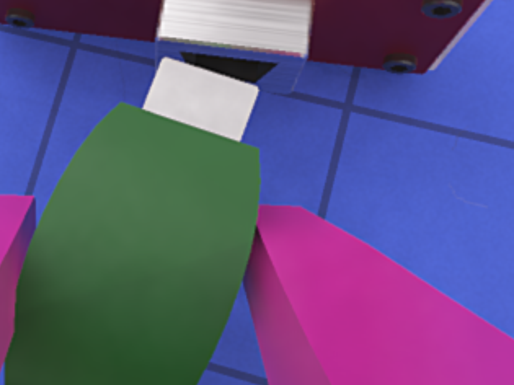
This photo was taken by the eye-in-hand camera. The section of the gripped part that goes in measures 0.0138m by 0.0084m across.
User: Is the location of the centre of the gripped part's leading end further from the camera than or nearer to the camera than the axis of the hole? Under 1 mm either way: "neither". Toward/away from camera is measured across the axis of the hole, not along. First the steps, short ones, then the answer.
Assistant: Tip at (209, 82), hole at (226, 68)
Gap along the axis ≈ 4.1 mm
Pushed straight in, it lands at (213, 55)
Its miss has a component of 11.4 px nearer to the camera
Scale that way ≈ 2.72 px/mm
Offset = 11.4 / 2.72 = 4.2 mm
Answer: Nearer
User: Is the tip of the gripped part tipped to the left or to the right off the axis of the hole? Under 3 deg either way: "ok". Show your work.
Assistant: Tip at (209, 82)
30 mm back along its center line: (134, 278)
If it were straight, that would be at (177, 290)
The difference has a component of 44.2 px to the left
At about 7.45 px/mm, that's 44.2 / 7.45 = 5.9 mm
Its tail end leans asin(5.9 / 30) = 11° that way, so its tip points to the right
Answer: Right
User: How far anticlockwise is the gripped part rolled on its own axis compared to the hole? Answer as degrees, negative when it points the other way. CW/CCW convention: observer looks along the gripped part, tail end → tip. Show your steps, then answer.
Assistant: Across its tip, its midline runs from (166, 68) to (252, 96)
Matched to the hole, that would run from (166, 68) to (252, 96)
So it's rolled about 0°
Answer: 0
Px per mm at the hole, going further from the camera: 2.6
